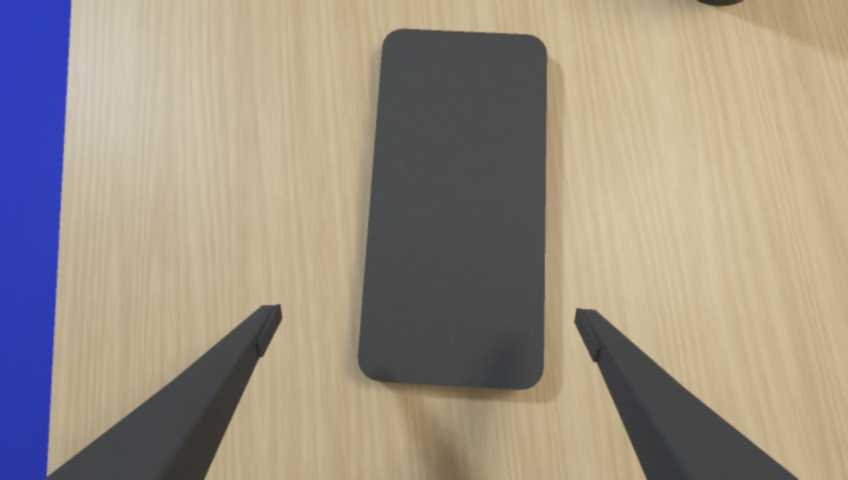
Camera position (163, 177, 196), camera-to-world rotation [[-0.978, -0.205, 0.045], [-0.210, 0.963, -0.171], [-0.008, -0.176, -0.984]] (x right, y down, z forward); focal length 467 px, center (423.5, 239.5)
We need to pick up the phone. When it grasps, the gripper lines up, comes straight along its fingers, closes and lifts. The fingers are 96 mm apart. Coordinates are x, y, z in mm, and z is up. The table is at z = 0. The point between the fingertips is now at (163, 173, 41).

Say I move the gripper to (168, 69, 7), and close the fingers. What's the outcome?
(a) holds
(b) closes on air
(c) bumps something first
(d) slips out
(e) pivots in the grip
a

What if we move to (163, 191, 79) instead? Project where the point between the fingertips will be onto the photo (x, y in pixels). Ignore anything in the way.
(412, 382)

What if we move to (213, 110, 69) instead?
(307, 64)

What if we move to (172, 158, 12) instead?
(414, 271)

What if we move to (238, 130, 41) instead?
(246, 144)
